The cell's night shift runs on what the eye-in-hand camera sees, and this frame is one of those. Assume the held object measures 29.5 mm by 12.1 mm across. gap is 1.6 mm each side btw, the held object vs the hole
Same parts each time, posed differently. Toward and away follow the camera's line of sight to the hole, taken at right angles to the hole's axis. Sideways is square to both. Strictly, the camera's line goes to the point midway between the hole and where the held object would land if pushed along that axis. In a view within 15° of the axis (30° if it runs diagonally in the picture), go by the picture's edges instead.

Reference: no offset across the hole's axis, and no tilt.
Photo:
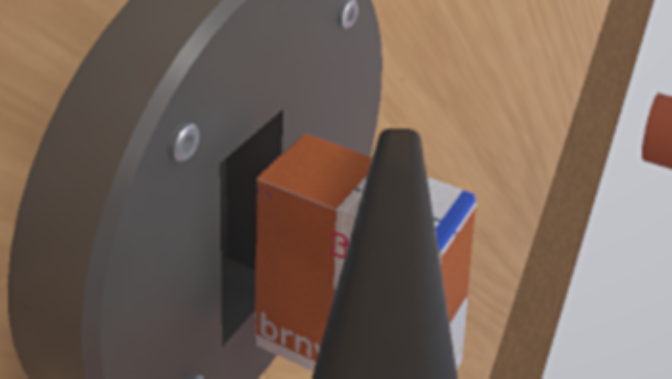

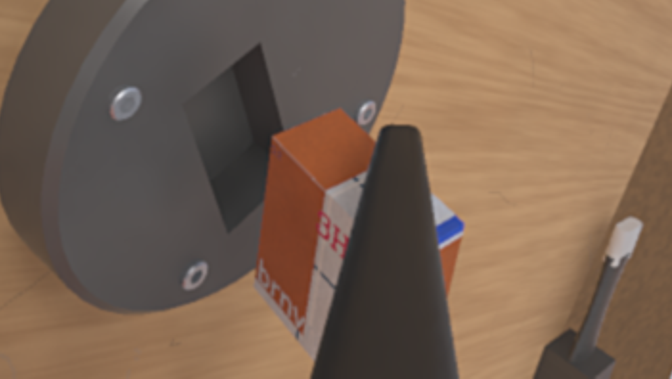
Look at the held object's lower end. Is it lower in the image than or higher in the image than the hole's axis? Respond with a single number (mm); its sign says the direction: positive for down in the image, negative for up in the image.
2.0

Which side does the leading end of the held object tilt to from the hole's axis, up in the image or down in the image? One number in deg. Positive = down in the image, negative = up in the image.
-8

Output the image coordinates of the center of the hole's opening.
(243, 141)

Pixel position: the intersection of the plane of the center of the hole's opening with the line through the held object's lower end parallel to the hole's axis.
(238, 154)
